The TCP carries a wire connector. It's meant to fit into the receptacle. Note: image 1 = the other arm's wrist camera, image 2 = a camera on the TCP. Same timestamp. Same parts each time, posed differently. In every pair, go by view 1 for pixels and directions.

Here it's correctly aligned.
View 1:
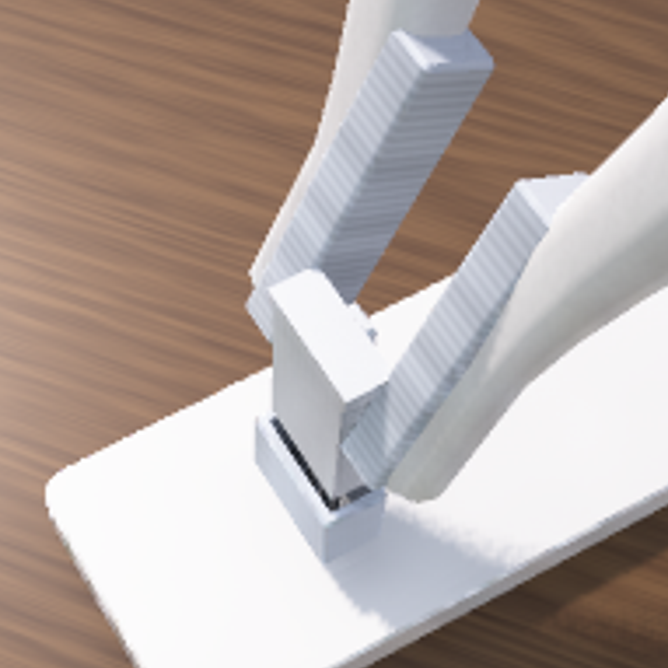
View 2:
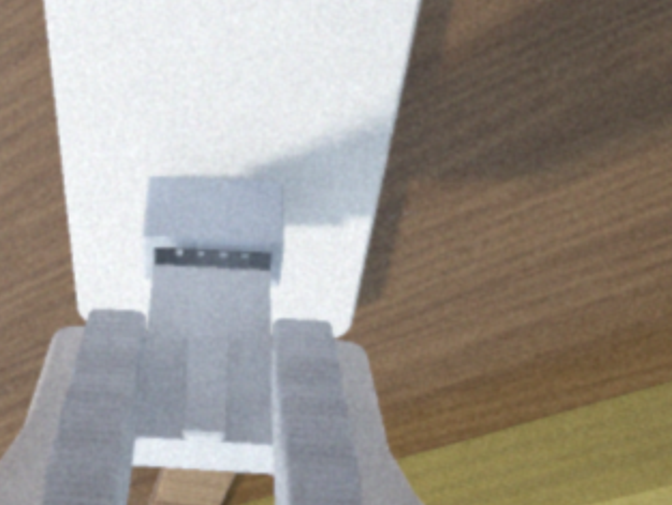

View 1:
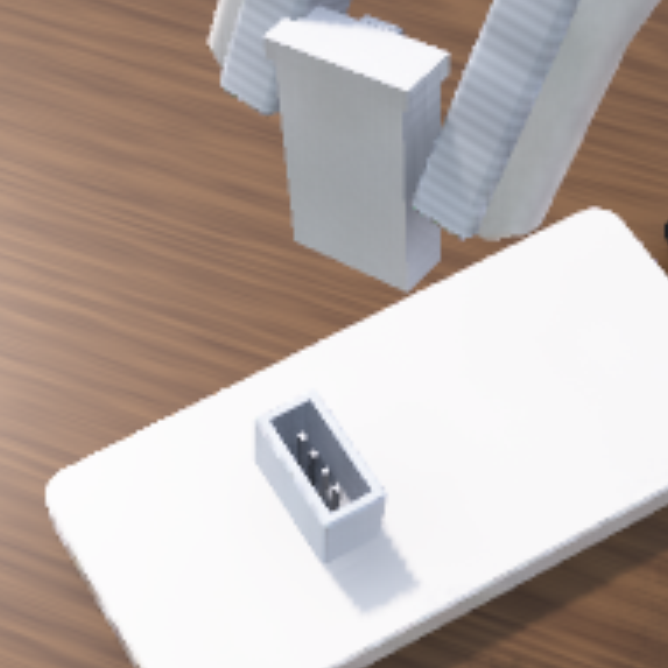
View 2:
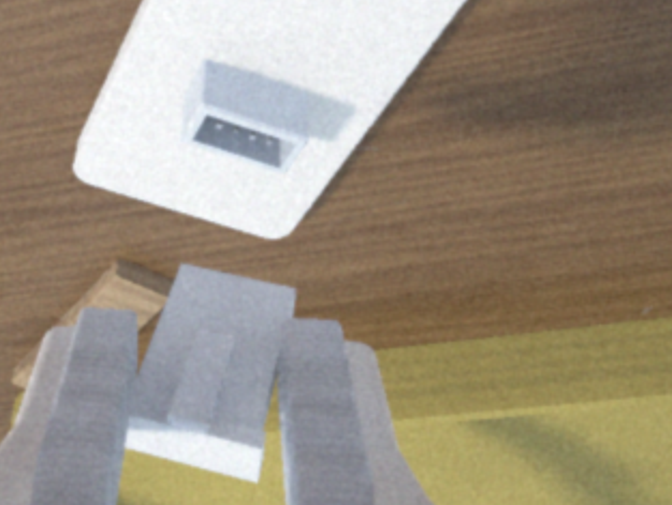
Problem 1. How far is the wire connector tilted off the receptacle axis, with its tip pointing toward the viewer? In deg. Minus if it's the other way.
12

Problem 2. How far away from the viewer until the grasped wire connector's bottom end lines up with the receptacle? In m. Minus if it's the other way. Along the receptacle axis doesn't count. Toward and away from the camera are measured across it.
-0.0051

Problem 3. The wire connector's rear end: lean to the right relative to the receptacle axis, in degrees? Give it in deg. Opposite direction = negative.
-8
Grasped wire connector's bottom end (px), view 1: [366, 252]
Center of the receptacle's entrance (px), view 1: [320, 455]

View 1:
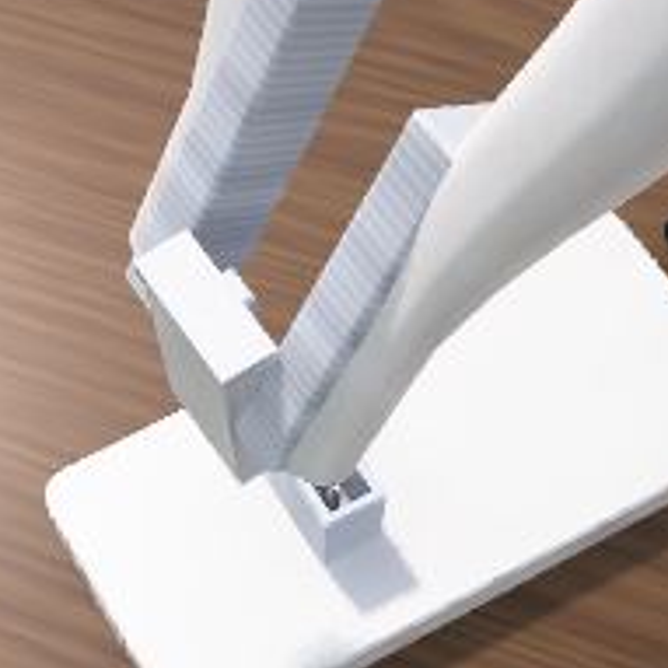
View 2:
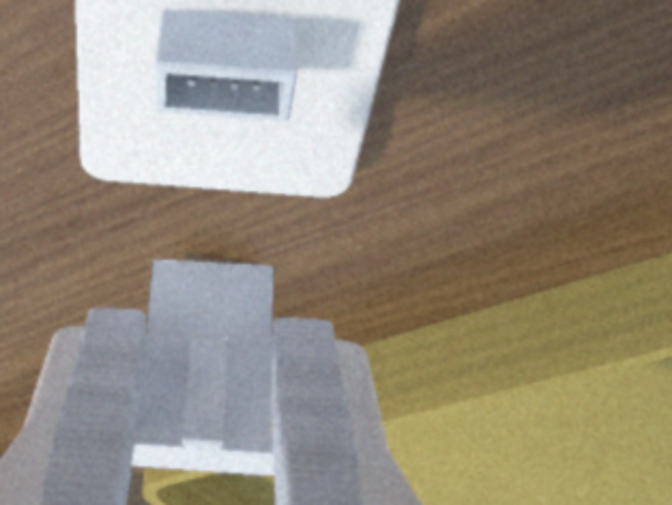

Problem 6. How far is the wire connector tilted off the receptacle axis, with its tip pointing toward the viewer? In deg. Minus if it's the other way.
-2

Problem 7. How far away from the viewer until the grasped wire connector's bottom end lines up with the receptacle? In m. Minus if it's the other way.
0.0062

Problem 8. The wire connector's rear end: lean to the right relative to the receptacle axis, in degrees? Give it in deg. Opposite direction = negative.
-4
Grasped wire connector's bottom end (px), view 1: [227, 425]
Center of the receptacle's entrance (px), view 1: [320, 455]
